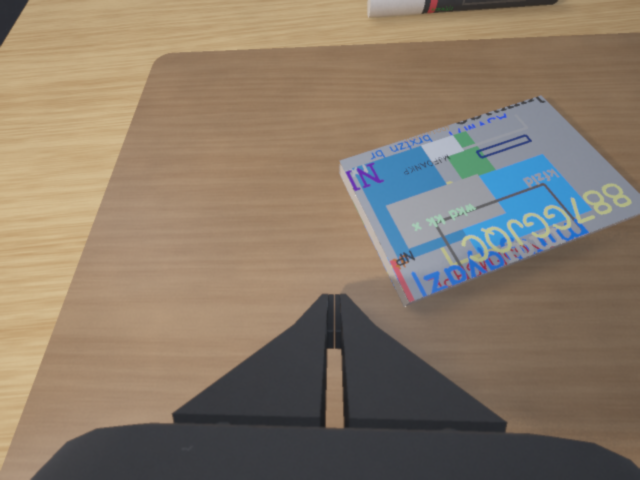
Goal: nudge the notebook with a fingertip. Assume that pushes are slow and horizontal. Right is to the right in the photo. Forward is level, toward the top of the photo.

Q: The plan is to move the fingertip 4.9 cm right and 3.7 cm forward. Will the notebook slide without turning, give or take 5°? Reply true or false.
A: true
